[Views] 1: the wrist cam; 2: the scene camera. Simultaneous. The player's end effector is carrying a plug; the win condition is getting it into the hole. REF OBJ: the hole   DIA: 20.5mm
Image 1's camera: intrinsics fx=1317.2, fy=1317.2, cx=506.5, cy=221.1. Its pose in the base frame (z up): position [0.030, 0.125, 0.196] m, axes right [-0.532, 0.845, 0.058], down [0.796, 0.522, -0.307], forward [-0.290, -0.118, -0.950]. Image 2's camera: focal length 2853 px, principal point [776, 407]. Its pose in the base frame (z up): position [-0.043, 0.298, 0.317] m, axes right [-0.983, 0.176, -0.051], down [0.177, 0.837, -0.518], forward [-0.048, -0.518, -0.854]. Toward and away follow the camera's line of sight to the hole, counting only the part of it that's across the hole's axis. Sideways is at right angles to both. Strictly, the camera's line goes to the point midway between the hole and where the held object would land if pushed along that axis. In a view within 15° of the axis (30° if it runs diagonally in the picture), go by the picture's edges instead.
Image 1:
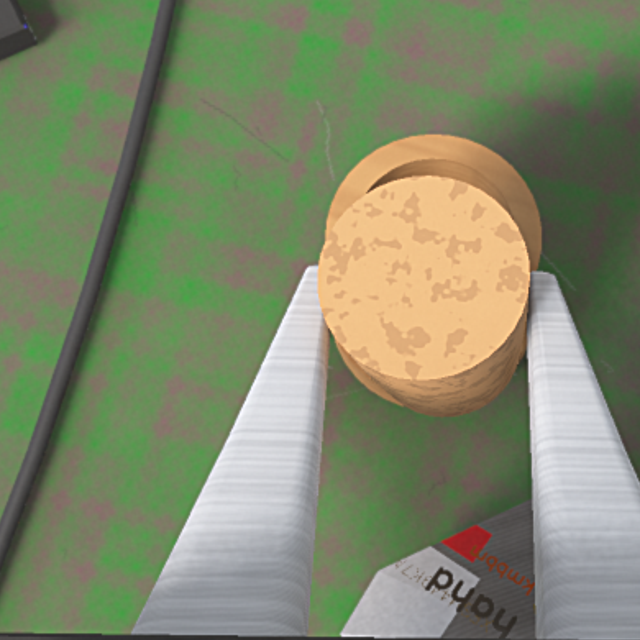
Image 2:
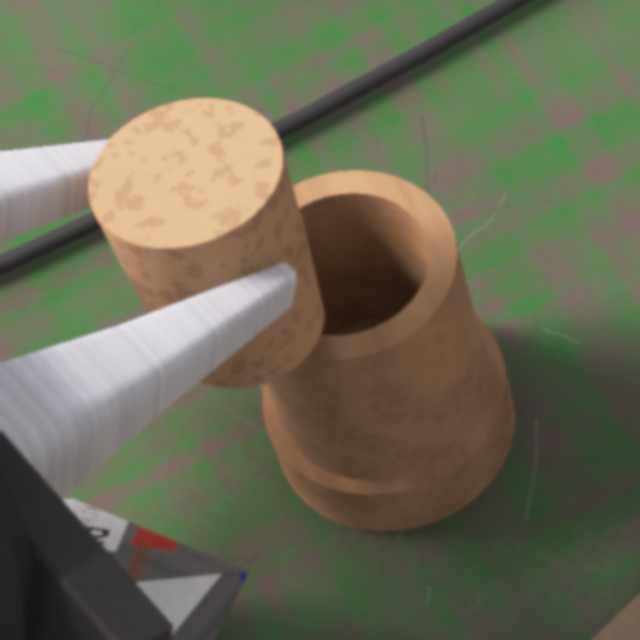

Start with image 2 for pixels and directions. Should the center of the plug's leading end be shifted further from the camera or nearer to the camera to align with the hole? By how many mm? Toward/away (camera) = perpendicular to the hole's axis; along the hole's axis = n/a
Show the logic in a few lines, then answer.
Image 2: bottom at [247, 326], hole at [343, 263]
Image 1: bottom at [445, 342], hole at [434, 235]
Let g be the gap along the axis, d the offset away from image 2's camera, and s the offset to the right in image 2
s ≈ -13.0 mm
In image 2 it looks -3.7 mm out along the axis: 0.59 g + 0.81 d + 0.03 s = -3.7
In image 1 it looks 1.6 mm across the axis (right is positive): -0.93 d + 0.37 s = 1.6
Solving: g = 3.9 mm, d = -6.9 mm
So: further, 6.9 mm
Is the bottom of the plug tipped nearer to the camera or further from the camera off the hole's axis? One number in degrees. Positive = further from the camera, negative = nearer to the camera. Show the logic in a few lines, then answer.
Bottom at [247, 326]
20 mm back along its center line: [203, 215]
If it were straight, that would be at [209, 228]
The difference has a component of 14.4 px further from the camera
At about 7.24 px/mm, that's 14.4 / 7.24 = 2.0 mm
Its top leans asin(2.0 / 20) = 6° that way, so its bottom points nearer to the camera
So: -6
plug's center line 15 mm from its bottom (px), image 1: [434, 308]
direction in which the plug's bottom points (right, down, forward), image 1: [0.04, 0.33, 0.94]
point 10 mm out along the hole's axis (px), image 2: [327, 214]
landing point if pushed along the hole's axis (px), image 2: [254, 343]
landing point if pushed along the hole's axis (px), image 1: [445, 349]
